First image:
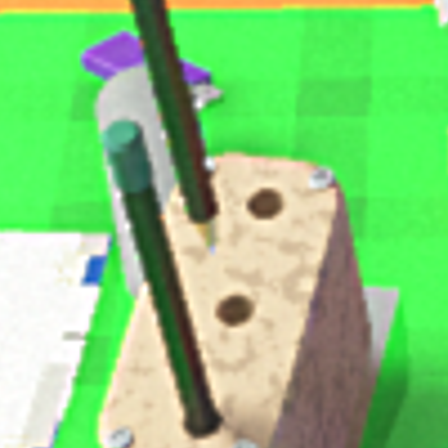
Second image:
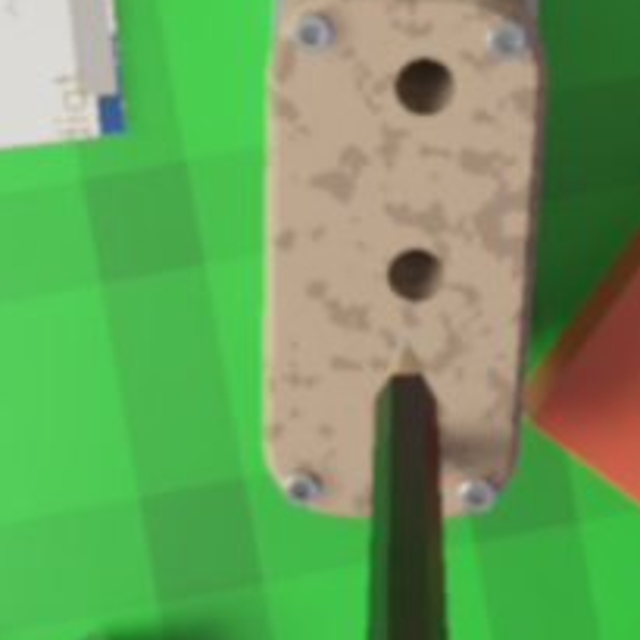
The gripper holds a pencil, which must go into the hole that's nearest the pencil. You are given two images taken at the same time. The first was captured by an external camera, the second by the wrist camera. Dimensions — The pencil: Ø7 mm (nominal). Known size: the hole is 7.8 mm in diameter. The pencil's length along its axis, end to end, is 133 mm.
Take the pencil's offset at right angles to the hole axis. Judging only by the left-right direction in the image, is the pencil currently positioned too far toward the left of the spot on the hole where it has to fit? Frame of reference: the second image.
Yes
